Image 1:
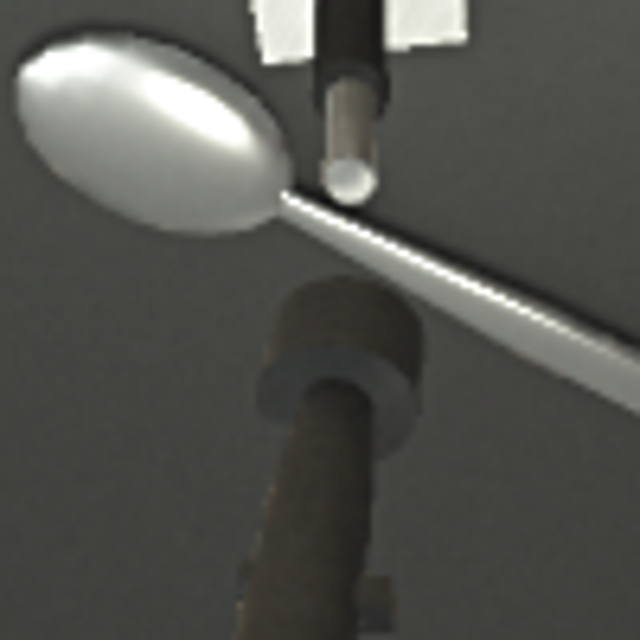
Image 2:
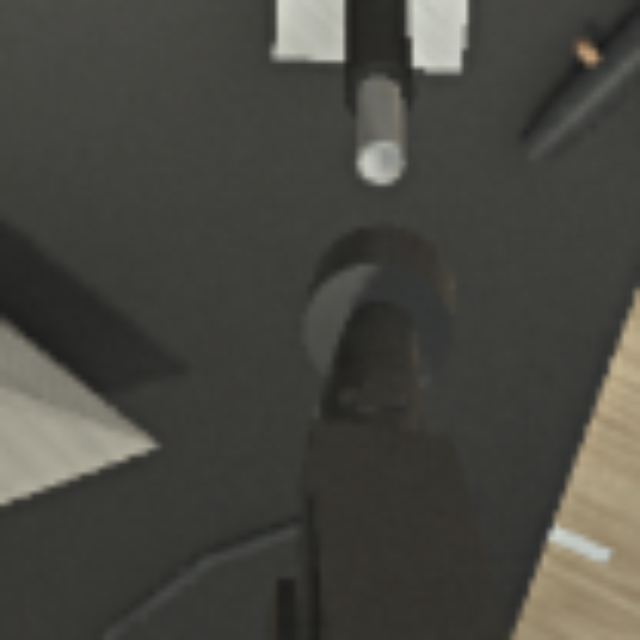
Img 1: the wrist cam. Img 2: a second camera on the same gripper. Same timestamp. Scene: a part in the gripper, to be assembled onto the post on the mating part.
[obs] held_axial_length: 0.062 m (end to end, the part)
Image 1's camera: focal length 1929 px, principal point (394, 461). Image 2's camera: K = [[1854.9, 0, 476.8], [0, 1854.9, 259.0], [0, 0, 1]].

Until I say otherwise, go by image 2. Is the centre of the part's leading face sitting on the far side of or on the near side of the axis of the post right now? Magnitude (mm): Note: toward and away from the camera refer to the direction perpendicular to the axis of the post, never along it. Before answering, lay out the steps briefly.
Image 2: leading end at (383, 289), post at (381, 164)
Image 1: leading end at (348, 336), post at (350, 182)
Let g be the gap along the axis, d the offset away from image 2's camera, and s the offset to the right in image 2
s ≈ -0.1 mm
In image 2 it looks 12.0 mm out along the axis: 0.45 g + 0.89 d = 12.0
In image 1 it looks 13.4 mm out along the axis: 0.49 g - 0.21 d - 0.84 s = 13.4
Solving: g = 27.1 mm, d = -0.2 mm
Answer: 0.2 mm to the near side
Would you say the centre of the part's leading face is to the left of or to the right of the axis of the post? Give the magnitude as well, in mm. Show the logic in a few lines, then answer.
Leading end at (383, 289), post at (381, 164)
Gap along the axis ≈ 26.8 mm
Pushed straight on, it lands at (379, 163)
Its miss has a component of 1.2 px left
Scale that way ≈ 9.22 px/mm
Offset = 1.2 / 9.22 = 0.1 mm
Answer: 0.1 mm left
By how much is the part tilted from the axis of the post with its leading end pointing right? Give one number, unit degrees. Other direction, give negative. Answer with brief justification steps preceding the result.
Leading end at (383, 289)
20 mm back along its center line: (373, 384)
If it were straight, that would be at (386, 408)
The difference has a component of 11.5 px left
At about 11.58 px/mm, that's 11.5 / 11.58 = 1.0 mm
Its rear end leans asin(1.0 / 20) = 3° that way, so its leading end points right
Answer: +3
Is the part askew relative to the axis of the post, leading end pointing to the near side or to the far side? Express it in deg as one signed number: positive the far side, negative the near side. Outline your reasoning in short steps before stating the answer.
Leading end at (383, 289)
20 mm back along its center line: (373, 384)
If it were straight, that would be at (386, 408)
The difference has a component of 23.4 px to the near side
At about 9.6 px/mm, that's 23.4 / 9.6 = 2.4 mm
Its rear end leans asin(2.4 / 20) = 7° that way, so its leading end points to the far side
Answer: +7
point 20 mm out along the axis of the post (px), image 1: (350, 293)
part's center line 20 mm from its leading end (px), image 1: (322, 492)
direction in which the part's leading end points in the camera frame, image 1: [0.09, -0.67, 0.74]
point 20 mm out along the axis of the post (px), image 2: (383, 256)
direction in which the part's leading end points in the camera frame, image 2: [-0.01, -0.39, 0.92]
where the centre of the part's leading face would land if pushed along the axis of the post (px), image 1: (349, 184)
